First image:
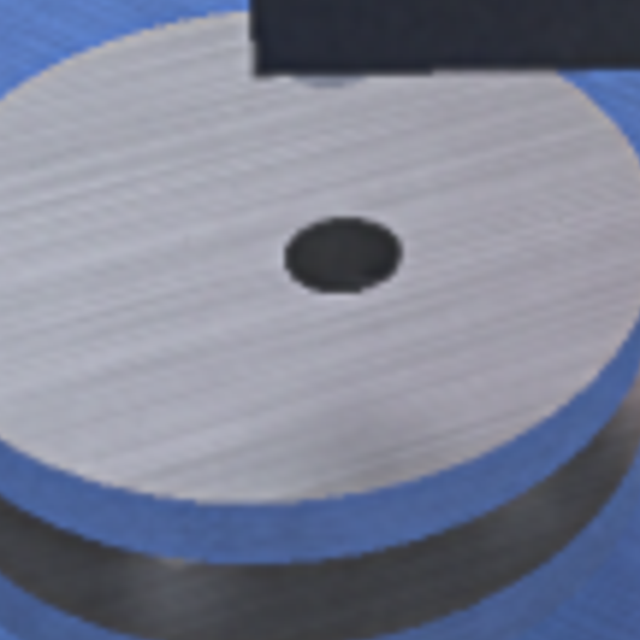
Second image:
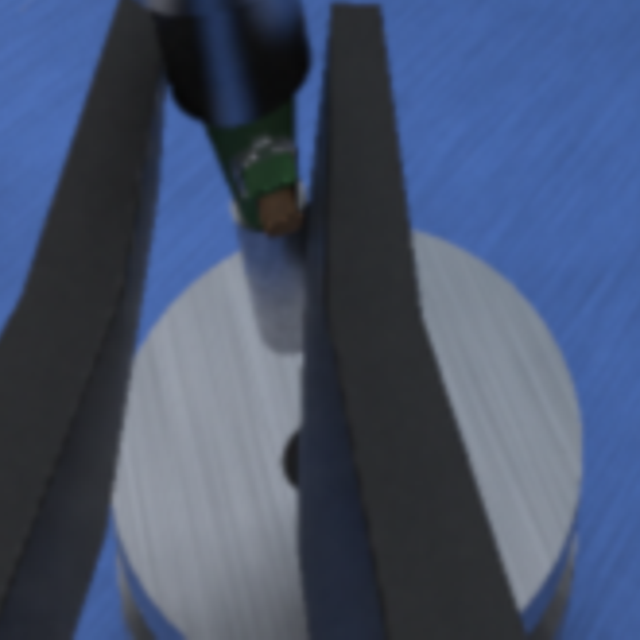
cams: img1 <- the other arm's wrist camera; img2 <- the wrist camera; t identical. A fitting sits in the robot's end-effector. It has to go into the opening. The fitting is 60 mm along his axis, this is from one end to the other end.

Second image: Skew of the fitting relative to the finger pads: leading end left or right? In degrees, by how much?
right, 13 degrees
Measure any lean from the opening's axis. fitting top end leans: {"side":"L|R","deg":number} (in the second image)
{"side":"L","deg":8}
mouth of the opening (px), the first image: x=343, y=255
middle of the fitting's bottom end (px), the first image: x=330, y=49
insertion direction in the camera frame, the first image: [-0.04, 0.85, 0.53]
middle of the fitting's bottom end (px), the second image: x=293, y=323
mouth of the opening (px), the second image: x=319, y=458
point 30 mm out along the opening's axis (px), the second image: x=316, y=203
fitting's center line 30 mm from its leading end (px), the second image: x=236, y=46
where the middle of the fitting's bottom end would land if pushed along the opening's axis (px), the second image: x=296, y=455
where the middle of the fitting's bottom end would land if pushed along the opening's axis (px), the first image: x=338, y=279
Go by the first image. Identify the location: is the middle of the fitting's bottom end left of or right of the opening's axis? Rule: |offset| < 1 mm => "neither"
neither
